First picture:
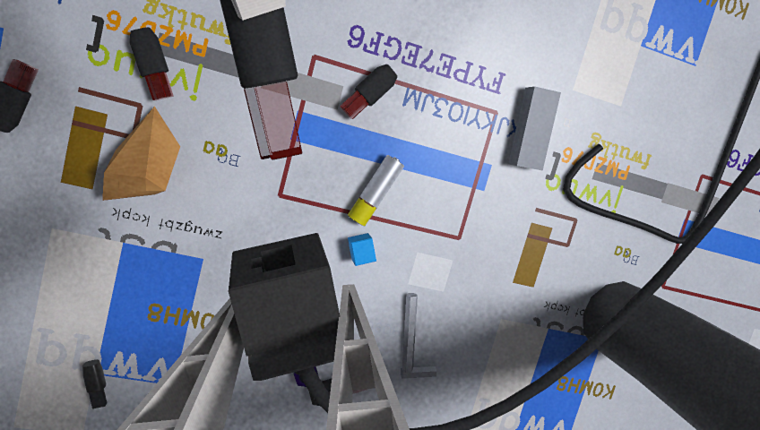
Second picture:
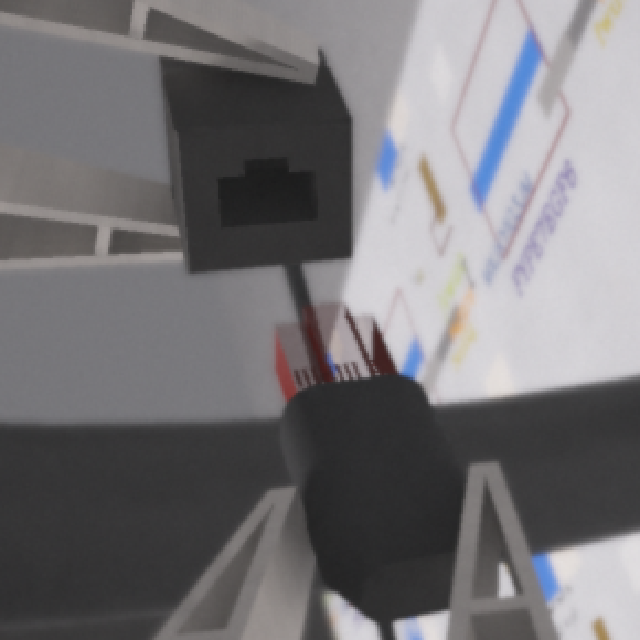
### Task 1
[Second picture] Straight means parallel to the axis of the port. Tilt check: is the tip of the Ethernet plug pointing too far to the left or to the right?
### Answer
left

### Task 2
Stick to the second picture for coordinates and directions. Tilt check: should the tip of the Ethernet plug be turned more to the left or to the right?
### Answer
right

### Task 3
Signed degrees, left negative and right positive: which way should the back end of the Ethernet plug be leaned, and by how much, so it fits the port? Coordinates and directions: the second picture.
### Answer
-2.3°

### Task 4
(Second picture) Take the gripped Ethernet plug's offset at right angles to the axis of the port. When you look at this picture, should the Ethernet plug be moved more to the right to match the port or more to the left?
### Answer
left

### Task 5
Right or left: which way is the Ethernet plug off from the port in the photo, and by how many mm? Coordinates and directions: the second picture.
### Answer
Right, 1.3 mm

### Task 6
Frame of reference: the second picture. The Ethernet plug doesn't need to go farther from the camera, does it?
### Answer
No, it doesn't.
